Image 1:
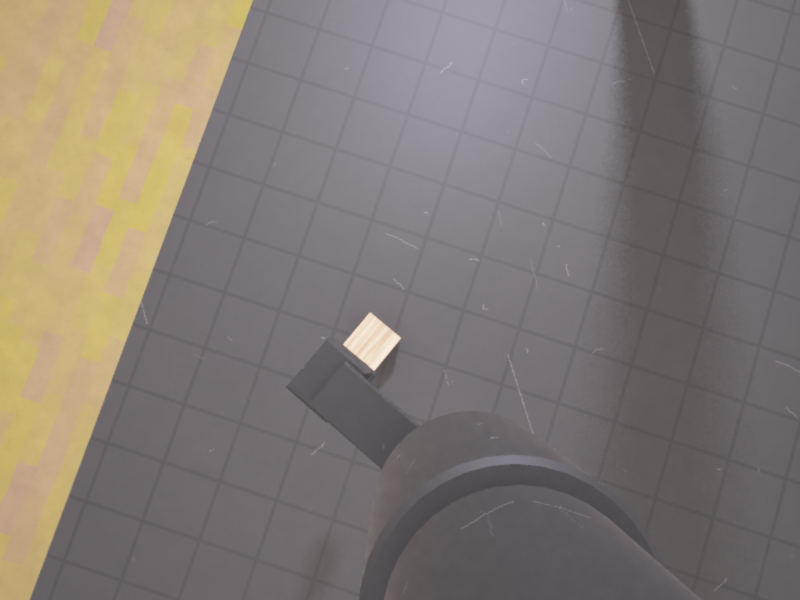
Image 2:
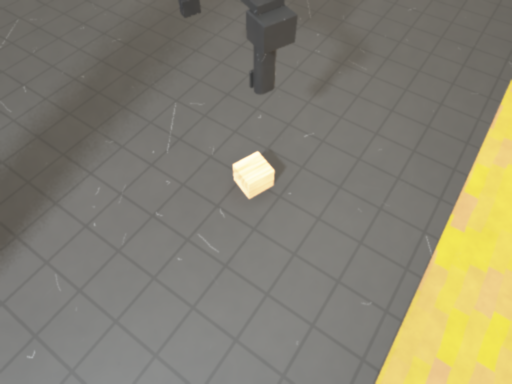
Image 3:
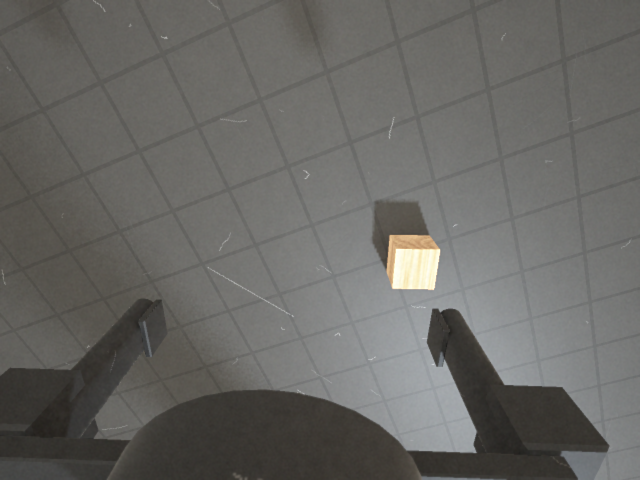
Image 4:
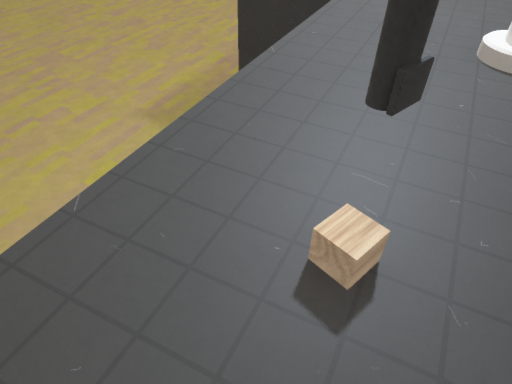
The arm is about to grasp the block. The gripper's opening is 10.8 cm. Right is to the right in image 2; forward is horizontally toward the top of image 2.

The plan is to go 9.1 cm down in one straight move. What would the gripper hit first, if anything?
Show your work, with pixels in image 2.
Path of the gripper's tip: (223, 46) to (230, 123)
Height above the table: 10.4 cm to 1.3 cm
After 8.0 cm, a finger hits the block at (263, 150).
Answer: The block
